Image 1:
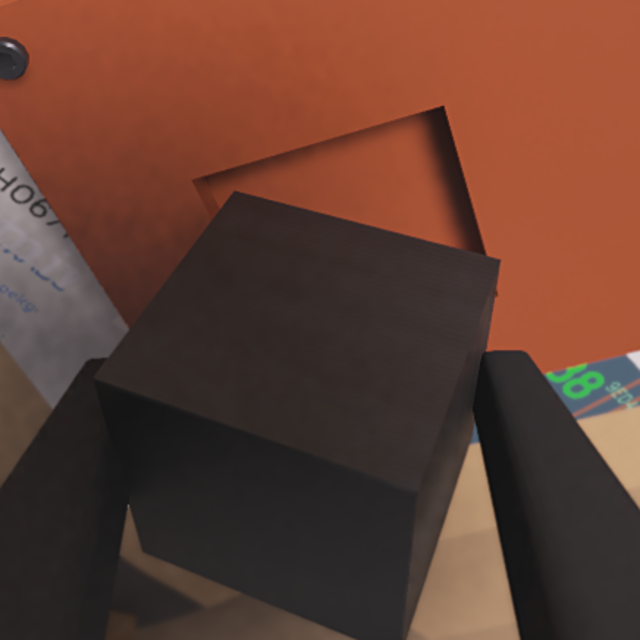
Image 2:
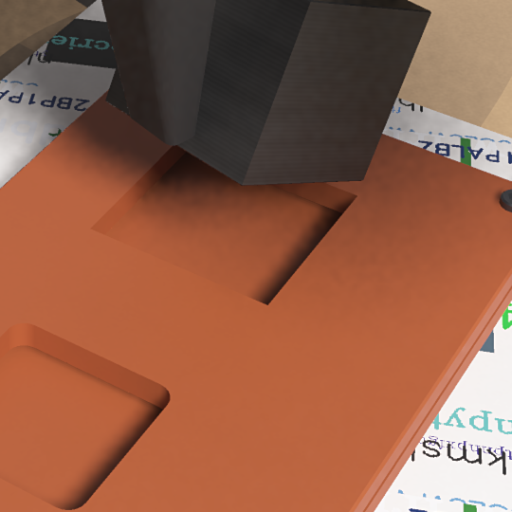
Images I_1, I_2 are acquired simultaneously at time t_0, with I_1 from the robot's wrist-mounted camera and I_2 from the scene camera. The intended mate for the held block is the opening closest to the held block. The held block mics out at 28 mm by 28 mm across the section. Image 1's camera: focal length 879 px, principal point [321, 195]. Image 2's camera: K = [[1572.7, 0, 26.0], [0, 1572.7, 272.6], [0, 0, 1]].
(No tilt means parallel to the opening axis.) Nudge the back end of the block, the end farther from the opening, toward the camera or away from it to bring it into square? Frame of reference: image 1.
Toward the camera

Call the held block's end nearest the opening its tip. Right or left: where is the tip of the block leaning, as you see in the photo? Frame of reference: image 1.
right

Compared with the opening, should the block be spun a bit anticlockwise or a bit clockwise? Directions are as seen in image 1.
anticlockwise
